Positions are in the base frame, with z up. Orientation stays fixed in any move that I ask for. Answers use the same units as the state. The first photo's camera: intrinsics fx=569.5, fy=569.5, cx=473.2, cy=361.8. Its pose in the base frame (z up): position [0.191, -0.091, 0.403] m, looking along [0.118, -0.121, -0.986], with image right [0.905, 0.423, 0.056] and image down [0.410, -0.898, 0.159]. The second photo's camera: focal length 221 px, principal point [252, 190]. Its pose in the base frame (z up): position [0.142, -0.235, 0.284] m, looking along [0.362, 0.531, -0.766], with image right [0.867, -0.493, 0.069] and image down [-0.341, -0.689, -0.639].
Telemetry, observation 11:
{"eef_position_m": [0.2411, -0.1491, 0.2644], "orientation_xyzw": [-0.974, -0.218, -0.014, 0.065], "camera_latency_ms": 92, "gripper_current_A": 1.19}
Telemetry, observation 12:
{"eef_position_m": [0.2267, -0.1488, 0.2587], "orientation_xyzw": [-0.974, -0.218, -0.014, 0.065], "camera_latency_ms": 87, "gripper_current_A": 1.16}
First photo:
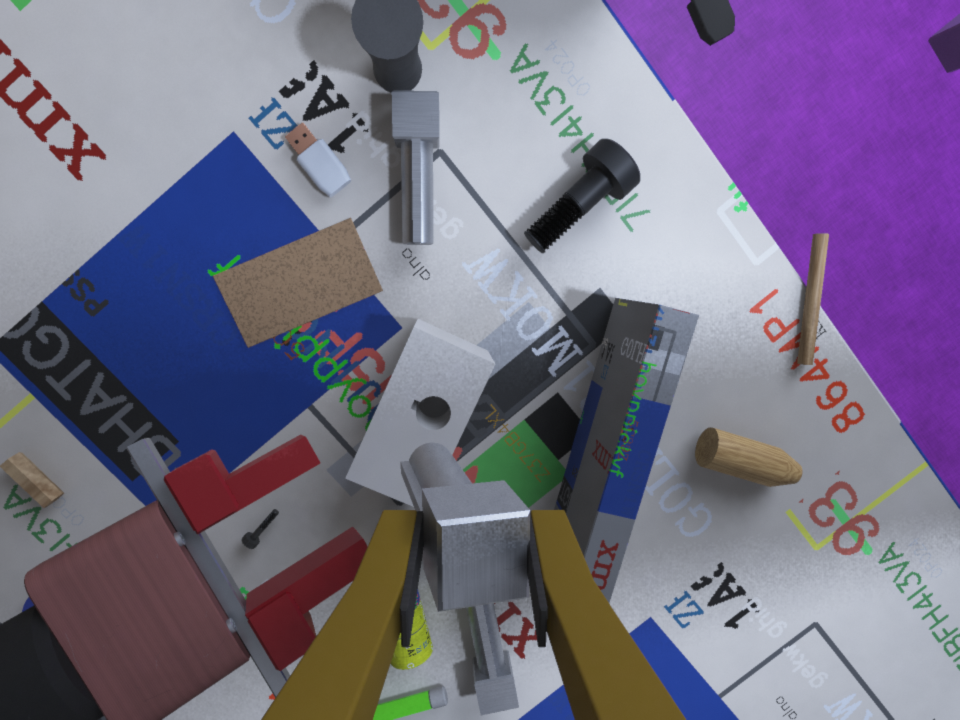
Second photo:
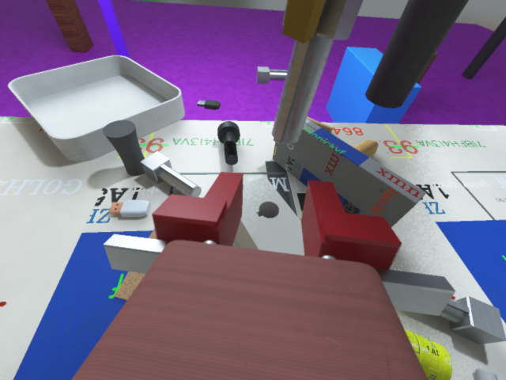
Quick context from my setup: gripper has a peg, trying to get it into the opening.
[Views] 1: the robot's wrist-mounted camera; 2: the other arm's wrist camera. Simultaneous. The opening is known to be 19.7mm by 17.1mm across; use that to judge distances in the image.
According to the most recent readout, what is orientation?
[-0.974, -0.218, -0.014, 0.065]
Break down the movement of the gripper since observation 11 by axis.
[-0.0144, 0.0003, -0.0057]
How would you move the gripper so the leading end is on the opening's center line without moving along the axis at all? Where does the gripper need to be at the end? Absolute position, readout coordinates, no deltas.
[0.2268, -0.1488, 0.2587]
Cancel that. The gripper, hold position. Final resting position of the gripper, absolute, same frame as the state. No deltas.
[0.2267, -0.1488, 0.2587]
